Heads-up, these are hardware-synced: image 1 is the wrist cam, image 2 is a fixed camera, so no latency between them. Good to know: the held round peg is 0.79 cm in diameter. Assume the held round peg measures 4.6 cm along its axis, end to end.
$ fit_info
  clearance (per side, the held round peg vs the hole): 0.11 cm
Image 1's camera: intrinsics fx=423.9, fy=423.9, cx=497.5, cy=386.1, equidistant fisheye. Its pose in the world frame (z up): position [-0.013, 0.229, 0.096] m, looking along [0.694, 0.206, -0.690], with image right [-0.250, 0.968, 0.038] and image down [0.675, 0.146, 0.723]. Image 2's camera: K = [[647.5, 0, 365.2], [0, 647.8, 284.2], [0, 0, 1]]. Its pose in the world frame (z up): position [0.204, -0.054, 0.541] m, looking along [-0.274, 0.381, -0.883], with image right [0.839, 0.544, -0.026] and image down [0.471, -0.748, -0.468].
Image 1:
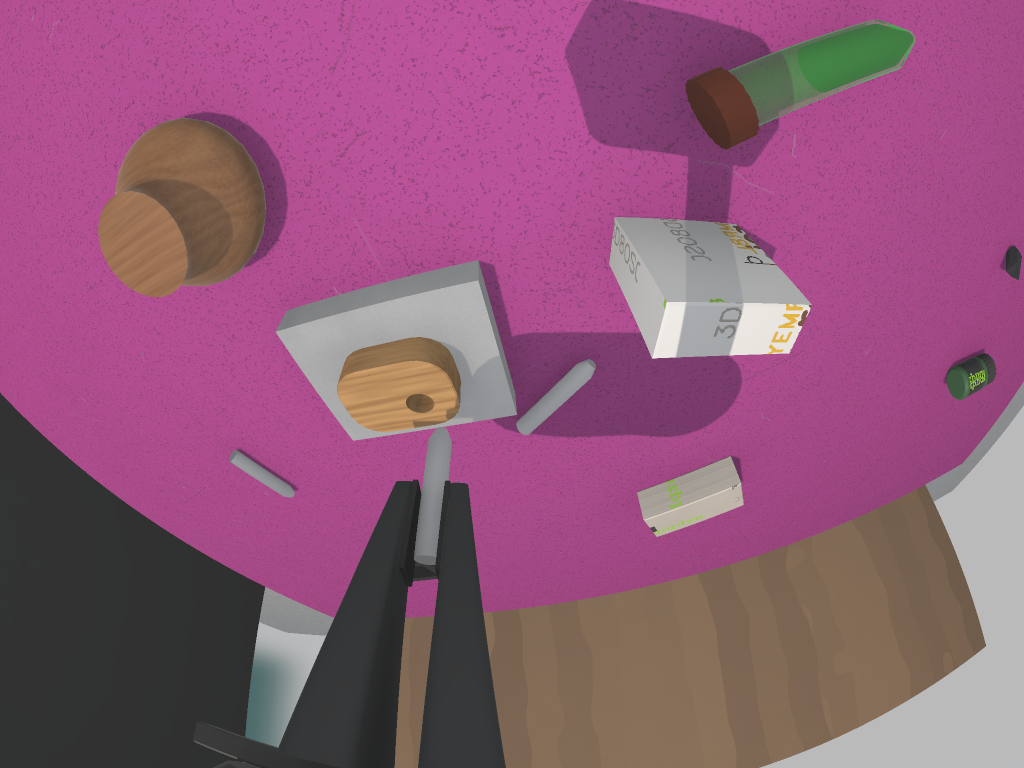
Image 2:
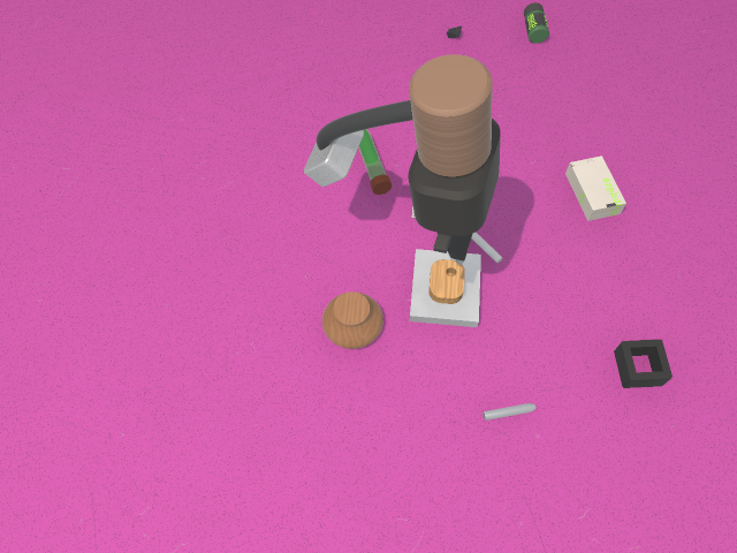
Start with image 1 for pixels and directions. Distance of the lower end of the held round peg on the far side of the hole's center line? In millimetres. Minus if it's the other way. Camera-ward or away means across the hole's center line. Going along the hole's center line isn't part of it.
3.7

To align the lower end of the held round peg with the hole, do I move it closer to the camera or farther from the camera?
Closer

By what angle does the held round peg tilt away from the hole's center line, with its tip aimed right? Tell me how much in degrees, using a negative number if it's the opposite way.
3

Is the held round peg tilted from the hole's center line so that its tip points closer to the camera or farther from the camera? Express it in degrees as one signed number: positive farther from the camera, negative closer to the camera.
0

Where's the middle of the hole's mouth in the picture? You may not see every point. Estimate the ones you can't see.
(420, 403)

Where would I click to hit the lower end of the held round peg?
(441, 431)

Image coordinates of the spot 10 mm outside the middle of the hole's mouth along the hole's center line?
(417, 426)

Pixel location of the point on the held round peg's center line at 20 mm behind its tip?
(435, 481)

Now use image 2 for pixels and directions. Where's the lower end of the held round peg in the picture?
(459, 262)

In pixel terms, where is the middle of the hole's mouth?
(451, 272)

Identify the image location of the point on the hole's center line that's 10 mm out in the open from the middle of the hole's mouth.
(452, 266)

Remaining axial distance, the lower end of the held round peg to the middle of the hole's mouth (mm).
8.2 mm

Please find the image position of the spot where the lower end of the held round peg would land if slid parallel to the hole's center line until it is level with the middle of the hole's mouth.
(458, 267)

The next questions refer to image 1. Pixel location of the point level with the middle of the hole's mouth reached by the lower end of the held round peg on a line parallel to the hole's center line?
(442, 412)
